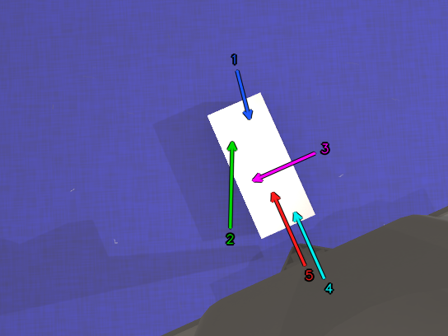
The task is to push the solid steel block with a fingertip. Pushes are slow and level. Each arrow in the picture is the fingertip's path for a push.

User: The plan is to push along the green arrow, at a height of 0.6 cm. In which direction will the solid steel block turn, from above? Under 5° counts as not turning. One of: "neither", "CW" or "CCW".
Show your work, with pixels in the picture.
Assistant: The push goes from (230, 227) to (232, 142).
In the picture, it goes mostly up.
The center of mass is at (260, 165).
The push's line passes left of the center of mass.
Pushing up, left of the center of mass, turns it clockwise.
Answer: CW
